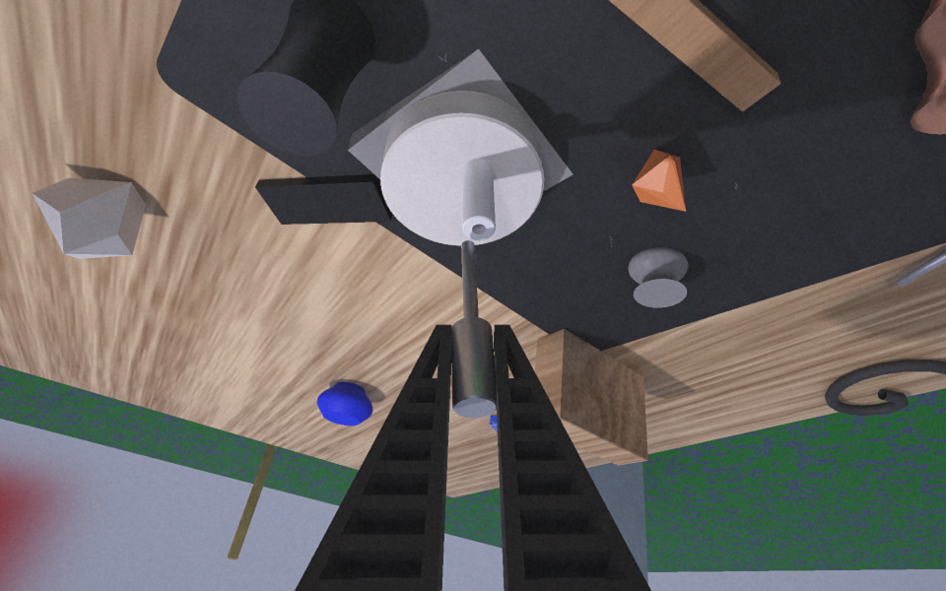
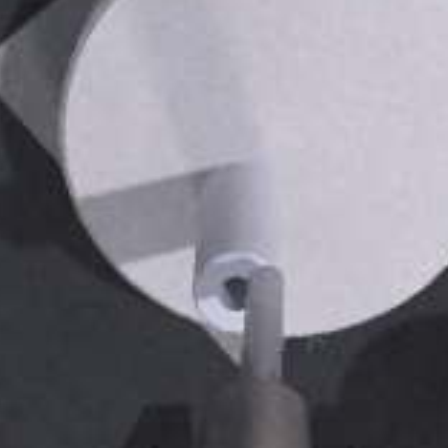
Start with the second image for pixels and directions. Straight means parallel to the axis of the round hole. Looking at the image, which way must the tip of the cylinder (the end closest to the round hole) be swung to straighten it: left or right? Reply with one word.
left
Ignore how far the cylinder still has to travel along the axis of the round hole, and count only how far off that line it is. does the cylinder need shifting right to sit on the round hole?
no
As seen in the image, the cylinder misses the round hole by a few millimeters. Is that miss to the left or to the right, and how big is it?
To the right, 4 mm
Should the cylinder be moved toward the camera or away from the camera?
away from the camera
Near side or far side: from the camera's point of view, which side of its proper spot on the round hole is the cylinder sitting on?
Near side
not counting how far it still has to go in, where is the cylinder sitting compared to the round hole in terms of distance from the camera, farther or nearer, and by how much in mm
nearer, 4 mm
